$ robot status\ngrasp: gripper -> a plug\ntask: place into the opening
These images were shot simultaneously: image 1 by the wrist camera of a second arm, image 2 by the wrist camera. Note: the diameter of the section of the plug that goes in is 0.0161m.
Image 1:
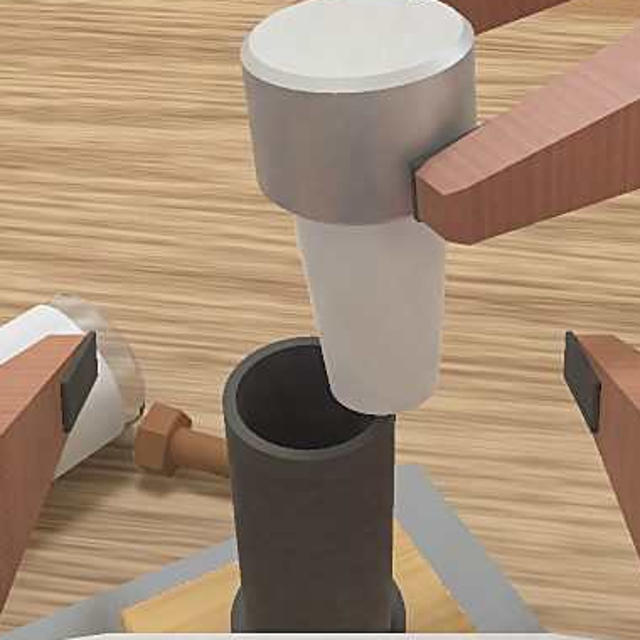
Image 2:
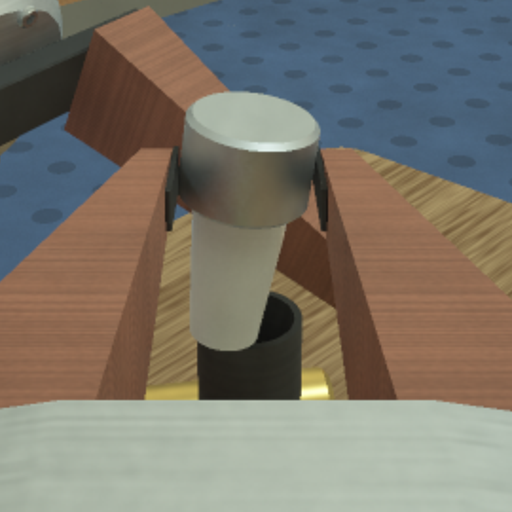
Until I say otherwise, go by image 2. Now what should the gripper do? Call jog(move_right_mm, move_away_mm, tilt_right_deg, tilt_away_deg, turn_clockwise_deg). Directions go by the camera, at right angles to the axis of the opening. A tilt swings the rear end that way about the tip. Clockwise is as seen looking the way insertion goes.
jog(4.8, 7.2, -8, 0, 0)
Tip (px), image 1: (384, 379)
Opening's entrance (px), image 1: (309, 395)
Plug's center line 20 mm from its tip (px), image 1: (372, 230)
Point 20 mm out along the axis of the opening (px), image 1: (303, 260)
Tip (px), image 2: (223, 330)
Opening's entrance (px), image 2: (249, 317)
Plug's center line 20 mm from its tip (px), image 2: (237, 233)
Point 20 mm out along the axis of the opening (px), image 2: (248, 223)
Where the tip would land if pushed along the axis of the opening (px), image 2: (223, 340)
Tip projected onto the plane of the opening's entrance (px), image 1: (384, 392)
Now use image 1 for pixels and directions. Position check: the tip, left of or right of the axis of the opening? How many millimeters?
8.6 mm right
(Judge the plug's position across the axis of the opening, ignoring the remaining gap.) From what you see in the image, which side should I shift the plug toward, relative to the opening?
The left
